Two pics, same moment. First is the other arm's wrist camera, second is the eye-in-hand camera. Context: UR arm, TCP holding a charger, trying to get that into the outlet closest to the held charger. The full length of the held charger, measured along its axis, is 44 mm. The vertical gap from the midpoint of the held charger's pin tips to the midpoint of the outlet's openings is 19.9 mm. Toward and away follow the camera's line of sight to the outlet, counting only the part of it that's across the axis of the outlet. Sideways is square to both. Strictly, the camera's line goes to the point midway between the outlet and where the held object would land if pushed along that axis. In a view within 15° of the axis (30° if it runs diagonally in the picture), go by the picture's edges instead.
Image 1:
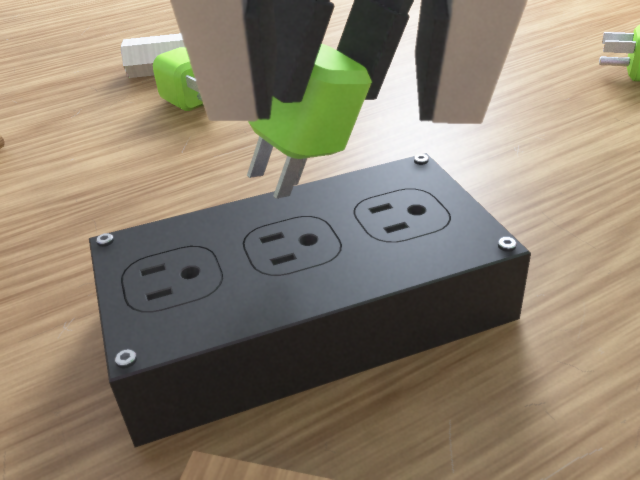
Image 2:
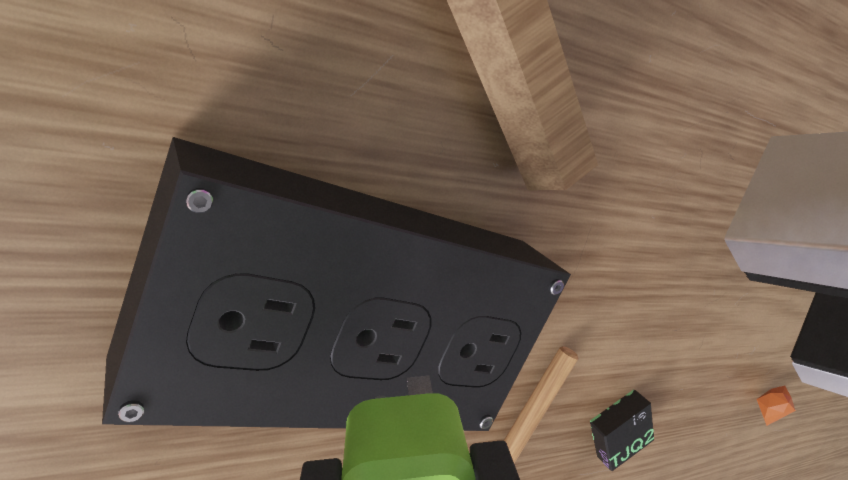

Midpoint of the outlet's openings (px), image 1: (291, 244)
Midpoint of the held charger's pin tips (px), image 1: (278, 184)
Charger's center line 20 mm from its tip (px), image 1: (298, 129)
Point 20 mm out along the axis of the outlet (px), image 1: (286, 194)
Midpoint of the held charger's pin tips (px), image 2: (401, 399)
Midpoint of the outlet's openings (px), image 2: (382, 340)
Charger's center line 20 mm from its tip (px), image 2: (405, 444)
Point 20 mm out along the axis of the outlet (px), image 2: (409, 380)
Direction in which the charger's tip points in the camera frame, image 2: [-0.09, -0.27, 0.96]
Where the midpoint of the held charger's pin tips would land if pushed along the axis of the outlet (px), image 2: (375, 358)
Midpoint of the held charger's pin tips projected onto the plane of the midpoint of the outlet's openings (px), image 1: (284, 233)
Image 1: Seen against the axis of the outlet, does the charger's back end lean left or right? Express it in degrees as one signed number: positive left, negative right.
-23.5
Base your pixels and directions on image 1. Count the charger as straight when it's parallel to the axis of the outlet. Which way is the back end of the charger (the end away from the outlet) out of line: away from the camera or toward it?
Away from the camera
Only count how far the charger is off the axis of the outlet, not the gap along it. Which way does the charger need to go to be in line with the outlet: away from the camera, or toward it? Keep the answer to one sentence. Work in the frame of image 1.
It needs to go toward the camera.
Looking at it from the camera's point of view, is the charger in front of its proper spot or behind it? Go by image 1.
behind
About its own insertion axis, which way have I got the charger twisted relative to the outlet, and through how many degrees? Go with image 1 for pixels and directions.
Counterclockwise, through 26.2 degrees.
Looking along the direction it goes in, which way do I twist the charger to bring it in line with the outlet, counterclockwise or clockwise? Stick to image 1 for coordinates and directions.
Twist it 26.2° clockwise.
